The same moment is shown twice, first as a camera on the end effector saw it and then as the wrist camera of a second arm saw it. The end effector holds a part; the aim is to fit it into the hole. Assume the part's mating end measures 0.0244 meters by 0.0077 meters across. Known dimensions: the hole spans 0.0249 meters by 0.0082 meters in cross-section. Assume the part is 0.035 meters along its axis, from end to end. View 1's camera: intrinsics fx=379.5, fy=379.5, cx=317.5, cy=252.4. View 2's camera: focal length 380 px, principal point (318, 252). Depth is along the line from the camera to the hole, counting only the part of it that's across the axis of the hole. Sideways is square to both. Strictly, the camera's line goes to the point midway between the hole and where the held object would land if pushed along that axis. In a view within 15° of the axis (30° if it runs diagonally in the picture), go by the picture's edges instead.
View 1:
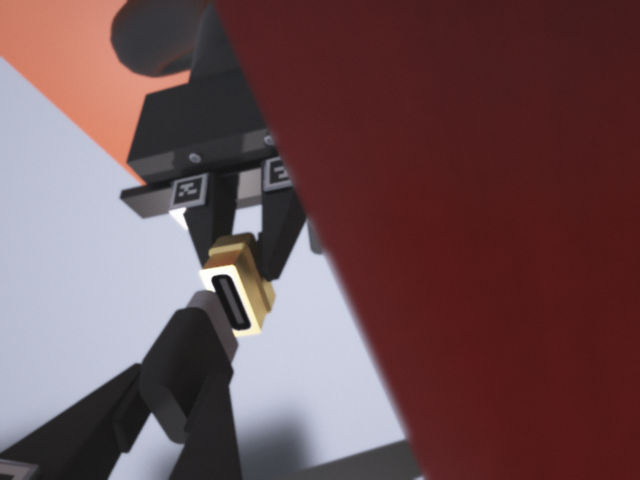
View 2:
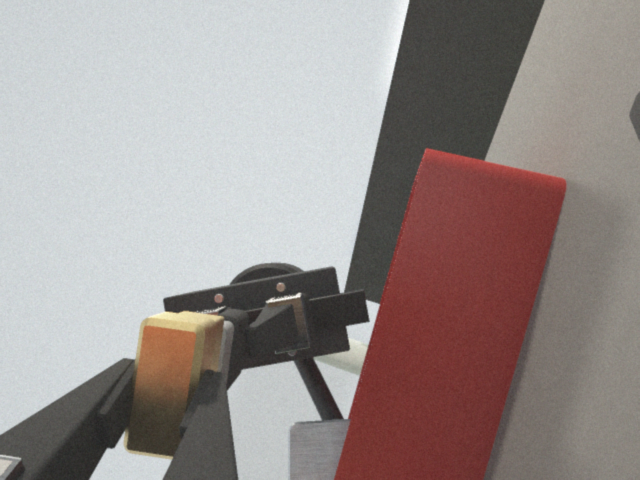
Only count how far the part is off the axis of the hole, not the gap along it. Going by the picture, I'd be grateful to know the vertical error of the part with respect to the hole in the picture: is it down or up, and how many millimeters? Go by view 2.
Down, 3.2 mm
